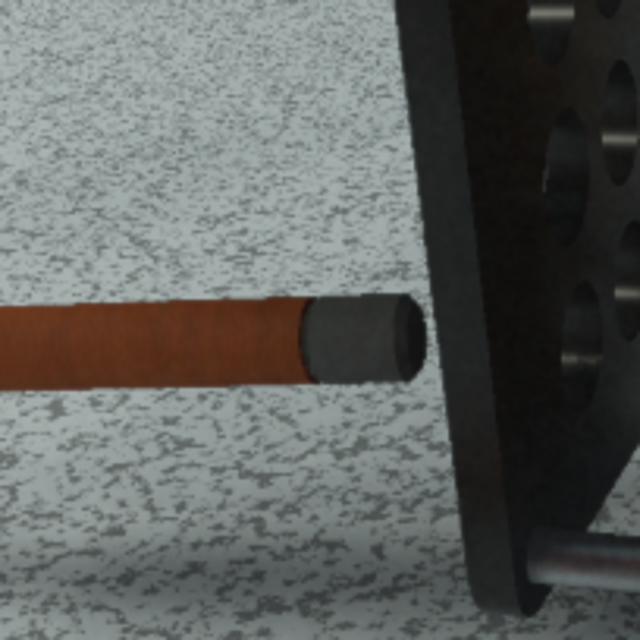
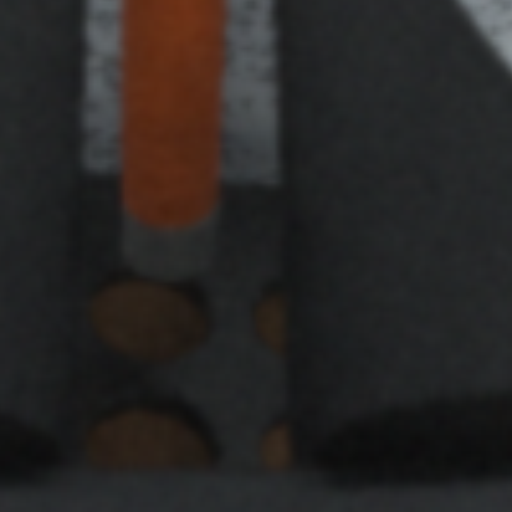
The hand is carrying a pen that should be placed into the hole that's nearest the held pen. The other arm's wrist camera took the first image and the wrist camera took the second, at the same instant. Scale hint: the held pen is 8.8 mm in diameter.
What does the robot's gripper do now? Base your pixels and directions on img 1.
Tilt the pen's back end 5° up in the image and 6° farther from the camera, pivoting on its leading end. Then slide it straight in.
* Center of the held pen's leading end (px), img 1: [417, 337]
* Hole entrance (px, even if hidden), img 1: [536, 344]
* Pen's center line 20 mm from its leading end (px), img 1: [225, 342]
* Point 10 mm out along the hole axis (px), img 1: [440, 338]
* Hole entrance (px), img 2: [151, 309]
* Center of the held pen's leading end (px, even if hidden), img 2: [168, 250]
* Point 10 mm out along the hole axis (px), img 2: [165, 262]
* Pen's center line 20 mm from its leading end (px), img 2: [171, 135]
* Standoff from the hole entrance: 0.0124 m
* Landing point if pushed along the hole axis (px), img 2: [151, 309]
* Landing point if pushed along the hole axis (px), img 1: [536, 344]
